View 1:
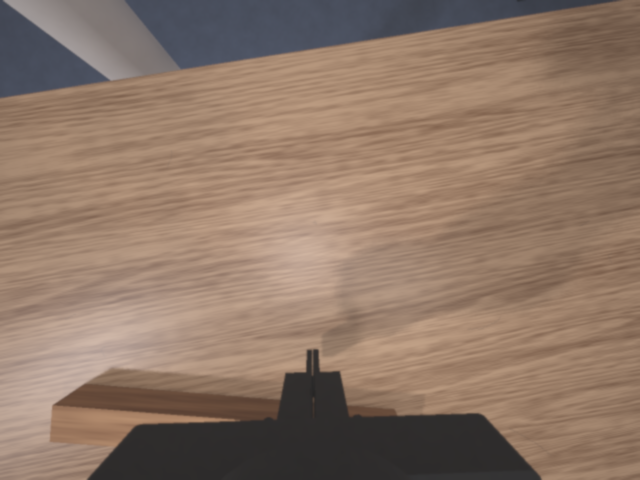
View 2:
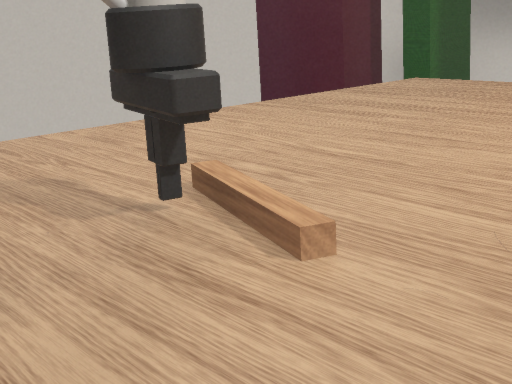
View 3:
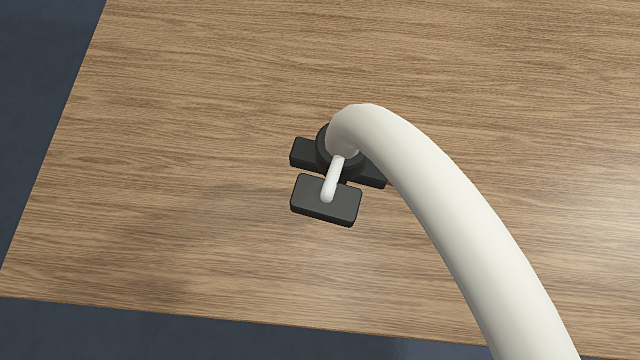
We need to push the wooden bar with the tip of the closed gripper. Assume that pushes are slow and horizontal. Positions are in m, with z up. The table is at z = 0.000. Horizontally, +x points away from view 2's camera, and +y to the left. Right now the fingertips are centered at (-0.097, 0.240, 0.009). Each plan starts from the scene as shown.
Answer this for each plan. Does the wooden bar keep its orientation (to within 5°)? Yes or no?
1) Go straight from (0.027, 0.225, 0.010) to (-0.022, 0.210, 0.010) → Yes
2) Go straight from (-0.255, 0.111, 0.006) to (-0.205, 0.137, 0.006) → Yes
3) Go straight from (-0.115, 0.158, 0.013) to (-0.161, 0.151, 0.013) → Yes
